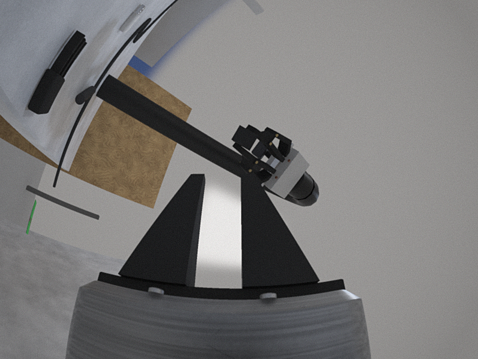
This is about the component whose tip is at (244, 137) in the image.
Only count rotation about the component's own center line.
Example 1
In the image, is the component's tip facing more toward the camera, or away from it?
toward
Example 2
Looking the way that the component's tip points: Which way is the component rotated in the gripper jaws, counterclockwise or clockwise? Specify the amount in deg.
clockwise, 6.4°
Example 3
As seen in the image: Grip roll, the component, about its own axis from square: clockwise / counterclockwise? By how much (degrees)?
counterclockwise, 6.4°
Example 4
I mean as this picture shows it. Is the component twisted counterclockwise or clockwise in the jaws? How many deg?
counterclockwise, 6.4°
